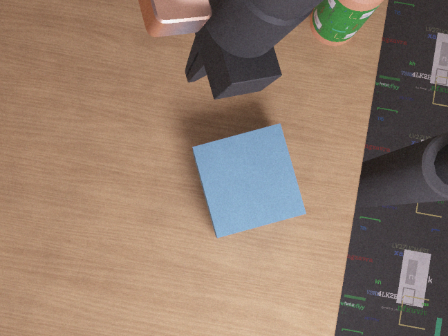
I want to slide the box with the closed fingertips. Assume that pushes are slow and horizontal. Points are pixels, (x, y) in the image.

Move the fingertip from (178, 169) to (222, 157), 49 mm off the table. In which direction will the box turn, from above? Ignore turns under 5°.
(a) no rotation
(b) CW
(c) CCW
b
